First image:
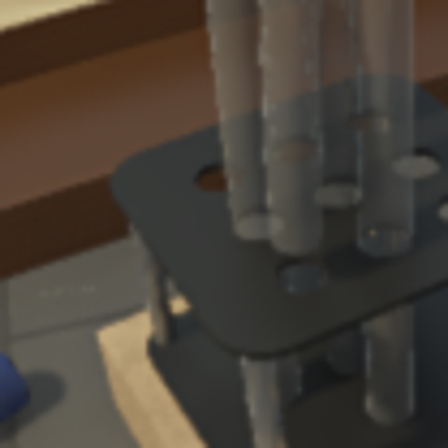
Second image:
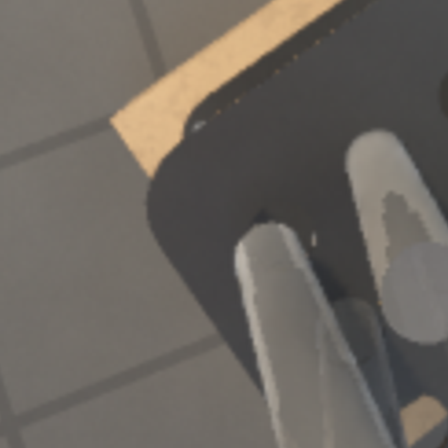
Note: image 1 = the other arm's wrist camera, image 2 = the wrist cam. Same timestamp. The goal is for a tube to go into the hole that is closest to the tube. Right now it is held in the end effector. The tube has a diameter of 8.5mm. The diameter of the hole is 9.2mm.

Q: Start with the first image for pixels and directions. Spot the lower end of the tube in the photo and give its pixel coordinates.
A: [297, 241]

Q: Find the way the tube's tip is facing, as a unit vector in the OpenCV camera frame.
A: [-0.04, 0.79, 0.61]

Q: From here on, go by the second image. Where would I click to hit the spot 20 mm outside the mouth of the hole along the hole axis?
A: [280, 286]

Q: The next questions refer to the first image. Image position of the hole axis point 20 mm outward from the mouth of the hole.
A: [293, 172]

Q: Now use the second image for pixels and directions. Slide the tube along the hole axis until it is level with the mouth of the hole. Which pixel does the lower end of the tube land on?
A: [269, 236]

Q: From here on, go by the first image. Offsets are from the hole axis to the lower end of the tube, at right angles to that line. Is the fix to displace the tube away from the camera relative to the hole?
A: Yes

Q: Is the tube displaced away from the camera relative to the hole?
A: No

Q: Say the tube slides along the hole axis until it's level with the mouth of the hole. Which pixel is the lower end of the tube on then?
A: [300, 280]

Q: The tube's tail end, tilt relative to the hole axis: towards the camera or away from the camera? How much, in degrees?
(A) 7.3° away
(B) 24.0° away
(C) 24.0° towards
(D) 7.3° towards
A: A

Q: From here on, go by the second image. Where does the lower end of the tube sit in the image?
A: [268, 254]

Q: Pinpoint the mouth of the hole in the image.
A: [282, 236]

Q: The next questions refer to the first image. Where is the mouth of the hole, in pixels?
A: [302, 274]

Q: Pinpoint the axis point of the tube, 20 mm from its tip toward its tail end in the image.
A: [293, 124]

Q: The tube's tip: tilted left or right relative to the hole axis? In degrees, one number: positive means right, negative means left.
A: -2.5

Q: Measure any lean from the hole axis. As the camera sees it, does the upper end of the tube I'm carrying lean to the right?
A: Yes
